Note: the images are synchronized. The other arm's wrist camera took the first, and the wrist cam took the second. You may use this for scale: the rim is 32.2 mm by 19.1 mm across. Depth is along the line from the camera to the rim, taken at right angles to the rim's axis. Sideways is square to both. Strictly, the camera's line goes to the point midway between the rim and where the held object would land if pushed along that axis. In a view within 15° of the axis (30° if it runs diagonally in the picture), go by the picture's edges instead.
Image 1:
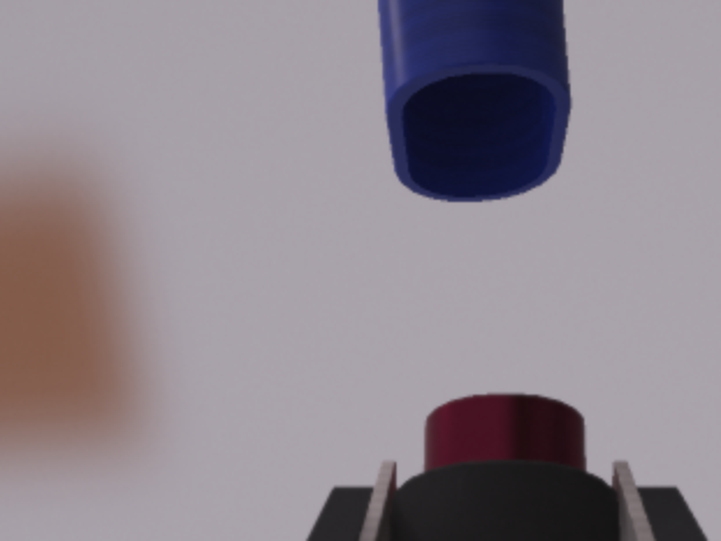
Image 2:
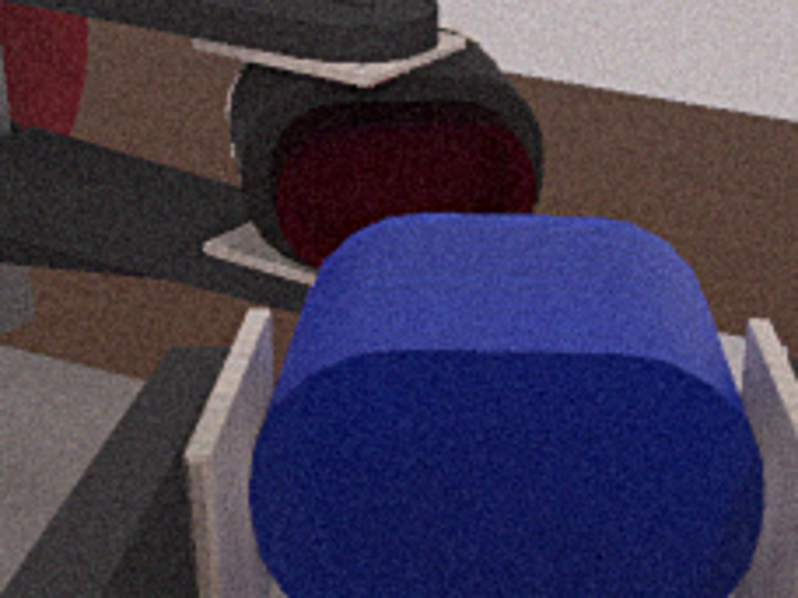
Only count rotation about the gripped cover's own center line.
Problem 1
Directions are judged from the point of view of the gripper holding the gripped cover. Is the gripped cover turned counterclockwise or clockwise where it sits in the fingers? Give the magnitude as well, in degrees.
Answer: 0 degrees

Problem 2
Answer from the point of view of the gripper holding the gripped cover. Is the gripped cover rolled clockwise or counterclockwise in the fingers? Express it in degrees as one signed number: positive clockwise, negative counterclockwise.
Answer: 0

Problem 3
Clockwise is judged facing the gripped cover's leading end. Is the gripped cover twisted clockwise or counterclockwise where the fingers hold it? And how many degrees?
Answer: 0 degrees
